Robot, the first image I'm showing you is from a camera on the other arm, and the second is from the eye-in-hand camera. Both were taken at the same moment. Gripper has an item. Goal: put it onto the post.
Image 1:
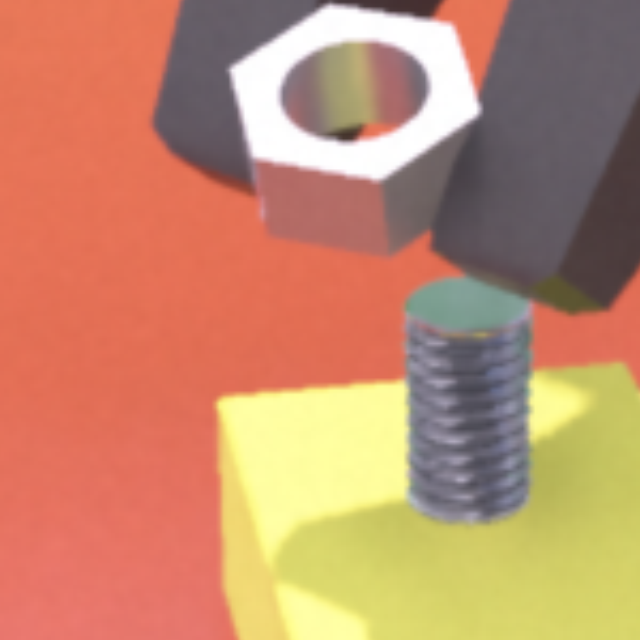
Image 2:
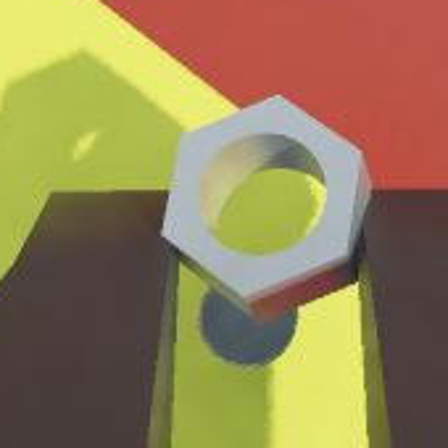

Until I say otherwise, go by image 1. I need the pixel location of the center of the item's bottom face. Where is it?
(365, 176)
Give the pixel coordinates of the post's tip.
(468, 302)
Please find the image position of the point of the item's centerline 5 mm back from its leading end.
(354, 92)
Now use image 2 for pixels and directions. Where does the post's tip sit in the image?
(248, 317)
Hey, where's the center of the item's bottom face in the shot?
(277, 226)
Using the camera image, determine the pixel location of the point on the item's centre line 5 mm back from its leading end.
(261, 193)
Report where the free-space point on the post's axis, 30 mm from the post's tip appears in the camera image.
(238, 335)
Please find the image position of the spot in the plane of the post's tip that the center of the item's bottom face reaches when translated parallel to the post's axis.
(276, 230)
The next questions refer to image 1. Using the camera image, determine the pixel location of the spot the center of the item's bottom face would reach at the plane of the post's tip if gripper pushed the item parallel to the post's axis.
(367, 328)
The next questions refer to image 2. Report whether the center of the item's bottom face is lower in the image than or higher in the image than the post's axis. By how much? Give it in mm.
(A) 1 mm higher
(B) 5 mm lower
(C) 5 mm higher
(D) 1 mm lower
C
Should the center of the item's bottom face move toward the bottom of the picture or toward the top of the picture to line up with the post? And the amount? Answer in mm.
Down, 5 mm
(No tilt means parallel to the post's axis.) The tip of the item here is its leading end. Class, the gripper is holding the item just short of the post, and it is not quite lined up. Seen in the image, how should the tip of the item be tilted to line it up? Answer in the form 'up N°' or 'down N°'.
up 18°
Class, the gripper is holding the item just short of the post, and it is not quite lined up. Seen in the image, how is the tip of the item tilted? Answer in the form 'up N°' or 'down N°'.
down 18°
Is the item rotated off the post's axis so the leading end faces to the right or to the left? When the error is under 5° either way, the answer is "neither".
Right
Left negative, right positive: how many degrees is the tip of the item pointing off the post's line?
9°
